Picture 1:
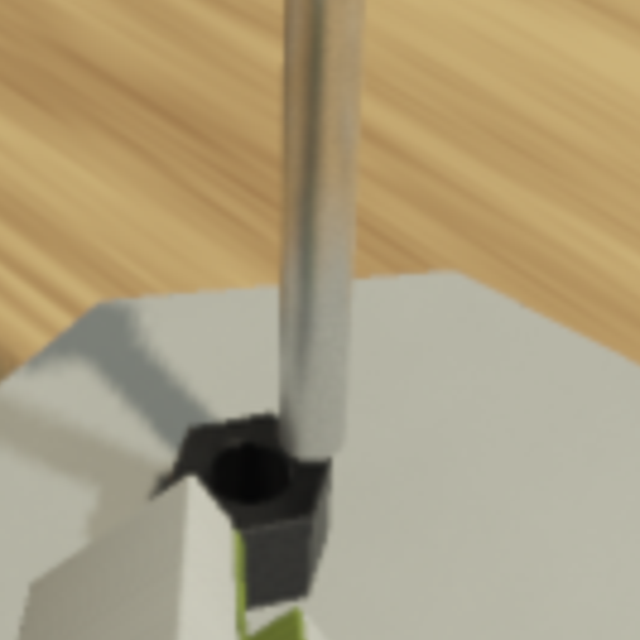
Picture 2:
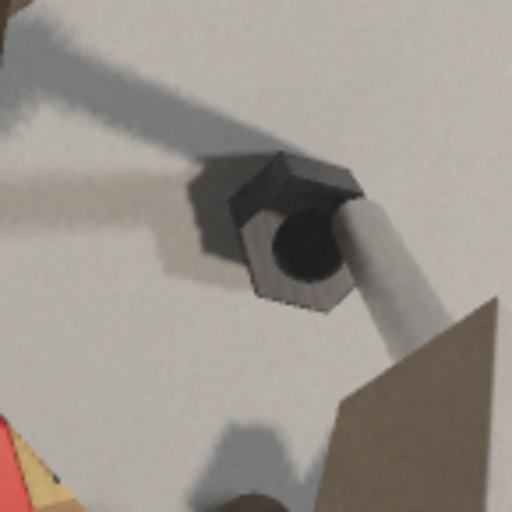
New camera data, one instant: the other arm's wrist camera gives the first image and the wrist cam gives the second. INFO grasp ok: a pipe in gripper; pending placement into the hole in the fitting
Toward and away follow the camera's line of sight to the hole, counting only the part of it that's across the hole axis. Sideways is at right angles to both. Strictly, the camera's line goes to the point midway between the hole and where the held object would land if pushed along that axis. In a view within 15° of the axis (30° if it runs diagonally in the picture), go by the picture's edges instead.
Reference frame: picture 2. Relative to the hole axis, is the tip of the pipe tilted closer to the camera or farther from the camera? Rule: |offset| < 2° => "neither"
farther

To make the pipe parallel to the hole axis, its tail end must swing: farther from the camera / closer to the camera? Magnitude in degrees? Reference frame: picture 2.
farther, 3°

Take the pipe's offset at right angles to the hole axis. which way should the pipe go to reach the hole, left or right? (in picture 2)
left

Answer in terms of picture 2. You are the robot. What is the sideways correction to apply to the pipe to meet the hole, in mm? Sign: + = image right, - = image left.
-6.1 mm
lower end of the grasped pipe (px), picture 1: [311, 436]
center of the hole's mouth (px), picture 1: [249, 470]
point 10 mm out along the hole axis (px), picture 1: [249, 401]
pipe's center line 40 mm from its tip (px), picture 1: [321, 97]
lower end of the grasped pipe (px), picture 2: [360, 227]
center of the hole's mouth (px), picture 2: [310, 246]
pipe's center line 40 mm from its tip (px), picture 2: [413, 322]
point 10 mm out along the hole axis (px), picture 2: [322, 271]
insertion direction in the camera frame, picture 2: [-0.22, -0.25, 0.94]
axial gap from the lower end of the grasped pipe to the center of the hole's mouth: 4.5 mm
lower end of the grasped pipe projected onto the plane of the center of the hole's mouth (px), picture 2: [354, 216]
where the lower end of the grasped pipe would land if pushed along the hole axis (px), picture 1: [310, 466]

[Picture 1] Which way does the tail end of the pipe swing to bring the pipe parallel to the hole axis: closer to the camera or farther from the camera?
closer

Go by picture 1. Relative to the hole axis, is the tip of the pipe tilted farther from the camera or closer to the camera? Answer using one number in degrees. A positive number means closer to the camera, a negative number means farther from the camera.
3
